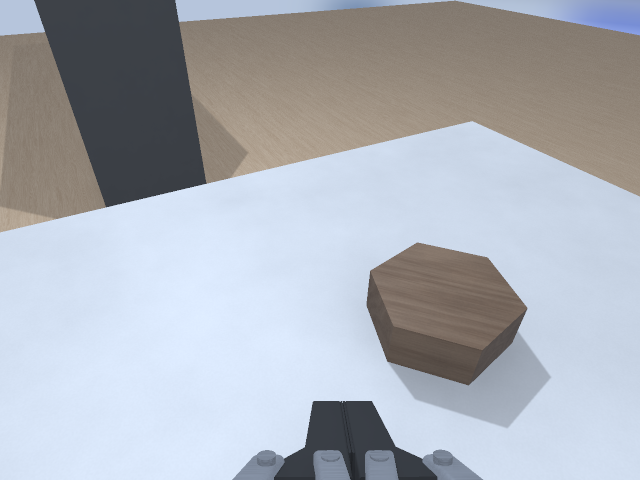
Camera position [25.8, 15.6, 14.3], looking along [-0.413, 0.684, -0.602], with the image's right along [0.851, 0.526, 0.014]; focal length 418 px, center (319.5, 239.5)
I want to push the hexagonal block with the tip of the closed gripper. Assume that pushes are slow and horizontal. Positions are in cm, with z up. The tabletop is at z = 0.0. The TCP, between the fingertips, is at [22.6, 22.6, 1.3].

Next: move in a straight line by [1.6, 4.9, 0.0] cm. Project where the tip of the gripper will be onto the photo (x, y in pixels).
[437, 337]

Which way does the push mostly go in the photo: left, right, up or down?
right

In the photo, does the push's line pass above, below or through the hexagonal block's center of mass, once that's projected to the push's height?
Below it

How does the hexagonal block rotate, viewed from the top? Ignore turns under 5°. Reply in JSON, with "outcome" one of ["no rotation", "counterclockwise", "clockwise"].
{"outcome": "counterclockwise"}

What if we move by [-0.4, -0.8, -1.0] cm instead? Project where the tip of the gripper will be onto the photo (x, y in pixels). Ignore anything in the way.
[317, 443]

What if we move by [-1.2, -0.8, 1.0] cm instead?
[300, 398]
